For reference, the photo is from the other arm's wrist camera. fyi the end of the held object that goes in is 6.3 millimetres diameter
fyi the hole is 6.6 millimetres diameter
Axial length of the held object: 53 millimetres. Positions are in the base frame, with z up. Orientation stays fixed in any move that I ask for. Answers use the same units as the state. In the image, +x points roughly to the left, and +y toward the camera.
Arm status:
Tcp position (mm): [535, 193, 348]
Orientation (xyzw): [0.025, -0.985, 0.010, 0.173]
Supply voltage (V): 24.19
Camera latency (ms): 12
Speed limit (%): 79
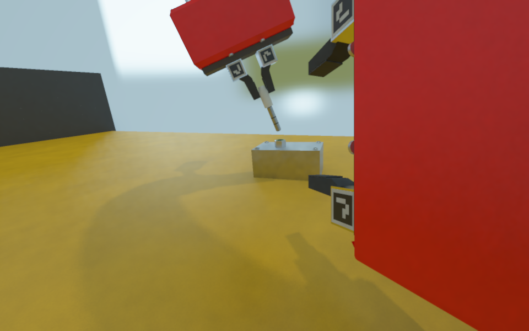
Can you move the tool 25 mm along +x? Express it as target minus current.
[25, 0, 0]
